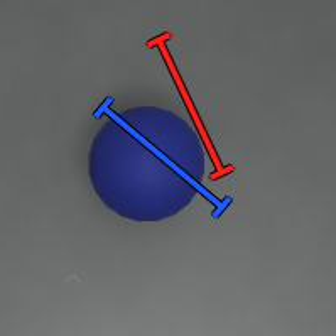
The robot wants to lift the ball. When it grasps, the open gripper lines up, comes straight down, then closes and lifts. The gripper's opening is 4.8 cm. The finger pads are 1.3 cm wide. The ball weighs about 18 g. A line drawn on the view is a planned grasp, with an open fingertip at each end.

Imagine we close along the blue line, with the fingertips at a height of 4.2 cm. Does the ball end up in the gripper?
No
